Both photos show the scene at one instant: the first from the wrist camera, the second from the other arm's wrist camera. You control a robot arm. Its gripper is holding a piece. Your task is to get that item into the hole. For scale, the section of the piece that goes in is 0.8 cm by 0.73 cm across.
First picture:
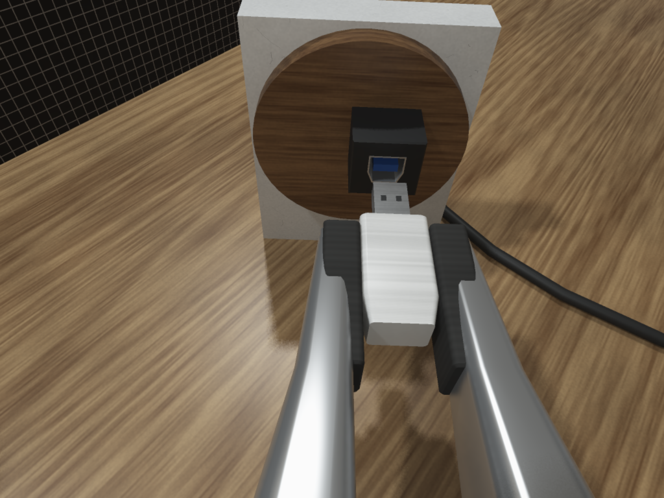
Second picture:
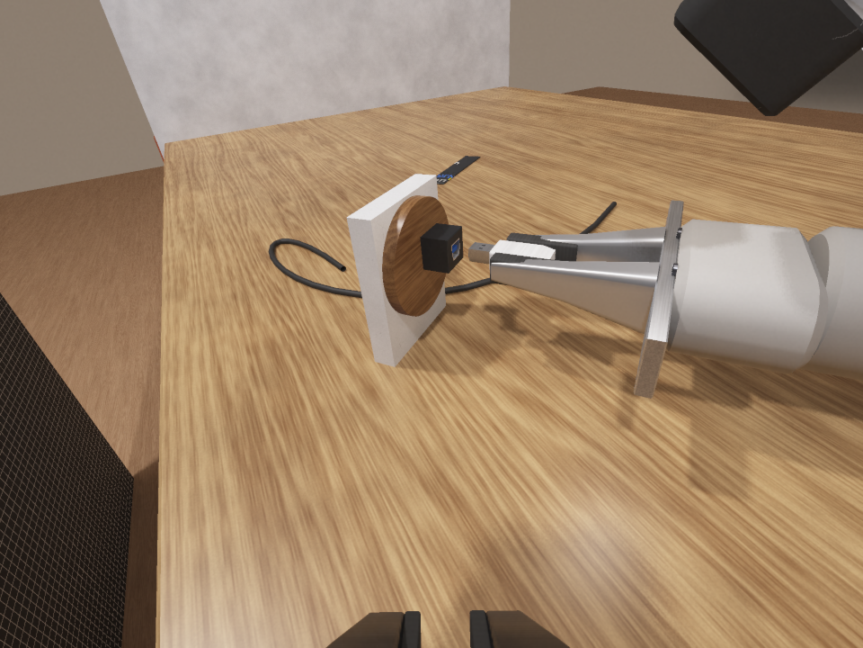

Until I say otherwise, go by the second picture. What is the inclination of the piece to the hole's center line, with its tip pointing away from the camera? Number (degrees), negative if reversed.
0
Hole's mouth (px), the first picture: (385, 170)
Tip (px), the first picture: (387, 192)
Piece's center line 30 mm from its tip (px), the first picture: (396, 293)
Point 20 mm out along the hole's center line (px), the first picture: (390, 227)
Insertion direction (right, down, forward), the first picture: [0.02, -0.77, 0.64]
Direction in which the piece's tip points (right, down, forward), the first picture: [0.02, -0.77, 0.64]
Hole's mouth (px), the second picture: (455, 249)
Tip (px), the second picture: (471, 252)
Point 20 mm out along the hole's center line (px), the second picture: (493, 254)
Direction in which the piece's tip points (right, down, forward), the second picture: [-0.89, -0.20, 0.41]
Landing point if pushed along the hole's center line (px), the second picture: (455, 250)
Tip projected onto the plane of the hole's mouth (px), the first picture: (385, 170)
